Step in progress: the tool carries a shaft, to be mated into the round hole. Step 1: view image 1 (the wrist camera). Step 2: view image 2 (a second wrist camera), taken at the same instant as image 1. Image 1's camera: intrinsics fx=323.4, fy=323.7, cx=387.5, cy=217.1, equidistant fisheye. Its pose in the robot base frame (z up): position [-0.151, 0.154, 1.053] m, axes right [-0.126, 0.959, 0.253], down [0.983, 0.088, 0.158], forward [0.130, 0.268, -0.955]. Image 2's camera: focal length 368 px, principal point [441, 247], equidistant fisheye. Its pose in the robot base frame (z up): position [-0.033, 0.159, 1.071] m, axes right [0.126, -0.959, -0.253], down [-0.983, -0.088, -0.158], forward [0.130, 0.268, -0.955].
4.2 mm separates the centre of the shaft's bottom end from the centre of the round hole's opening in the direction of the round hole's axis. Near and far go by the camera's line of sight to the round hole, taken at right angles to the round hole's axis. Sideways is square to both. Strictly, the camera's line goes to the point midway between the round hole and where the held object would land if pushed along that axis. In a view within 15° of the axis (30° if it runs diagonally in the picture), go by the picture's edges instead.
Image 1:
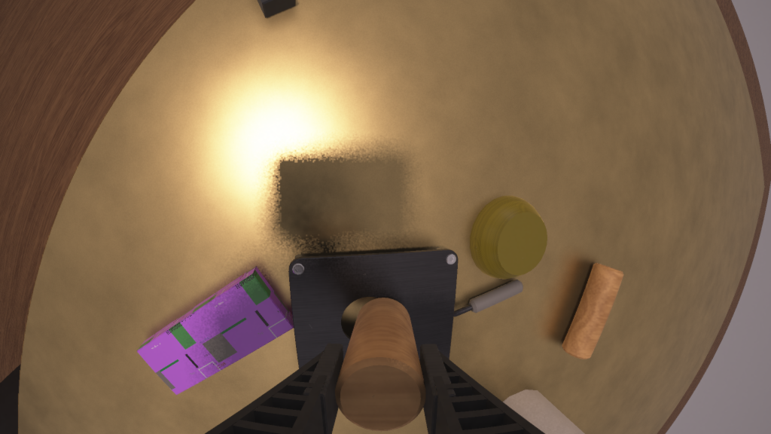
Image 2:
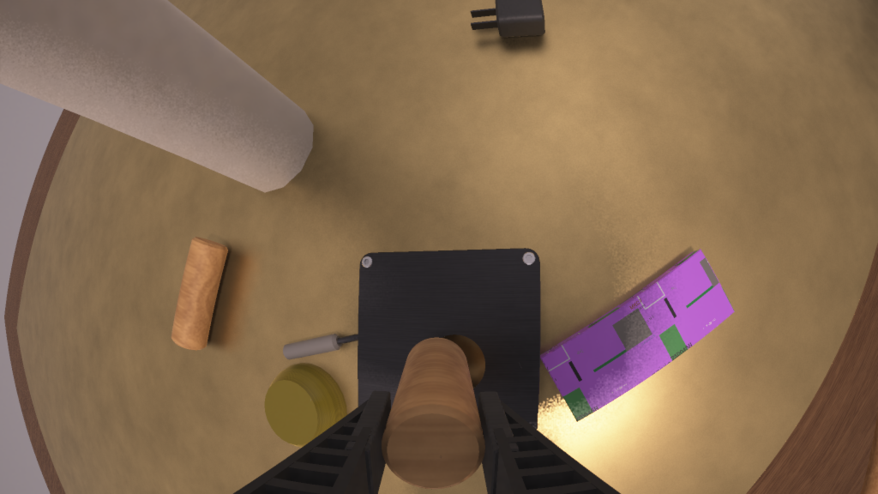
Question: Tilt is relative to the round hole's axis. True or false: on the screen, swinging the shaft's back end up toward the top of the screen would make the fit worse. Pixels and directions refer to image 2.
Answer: False

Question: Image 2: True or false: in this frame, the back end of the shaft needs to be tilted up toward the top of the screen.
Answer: True

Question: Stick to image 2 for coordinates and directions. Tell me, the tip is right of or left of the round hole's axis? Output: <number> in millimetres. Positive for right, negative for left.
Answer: -8

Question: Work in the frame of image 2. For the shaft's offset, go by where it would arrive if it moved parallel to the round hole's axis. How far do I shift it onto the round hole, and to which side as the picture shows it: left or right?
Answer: 8 mm to the right

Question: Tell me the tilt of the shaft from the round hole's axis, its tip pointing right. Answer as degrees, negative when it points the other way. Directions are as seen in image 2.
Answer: -14

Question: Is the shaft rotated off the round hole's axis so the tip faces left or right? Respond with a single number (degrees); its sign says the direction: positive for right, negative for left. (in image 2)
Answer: -14
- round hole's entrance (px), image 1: [367, 321]
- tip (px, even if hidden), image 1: [383, 322]
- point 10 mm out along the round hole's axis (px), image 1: [371, 329]
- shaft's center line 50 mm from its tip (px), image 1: [382, 358]
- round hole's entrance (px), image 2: [454, 364]
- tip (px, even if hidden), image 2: [436, 365]
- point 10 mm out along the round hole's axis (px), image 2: [450, 367]
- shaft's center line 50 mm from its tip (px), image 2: [435, 406]
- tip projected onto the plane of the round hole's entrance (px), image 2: [438, 364]
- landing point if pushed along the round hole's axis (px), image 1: [381, 319]
